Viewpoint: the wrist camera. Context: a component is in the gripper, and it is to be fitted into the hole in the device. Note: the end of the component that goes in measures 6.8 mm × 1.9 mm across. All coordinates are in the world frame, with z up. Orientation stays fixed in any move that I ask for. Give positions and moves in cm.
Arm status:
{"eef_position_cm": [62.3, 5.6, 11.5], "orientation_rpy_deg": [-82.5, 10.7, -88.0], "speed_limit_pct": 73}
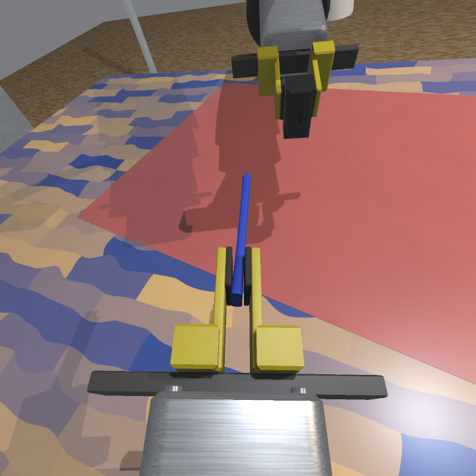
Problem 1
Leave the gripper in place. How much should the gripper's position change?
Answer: [0.0, 0.0, 0.0]
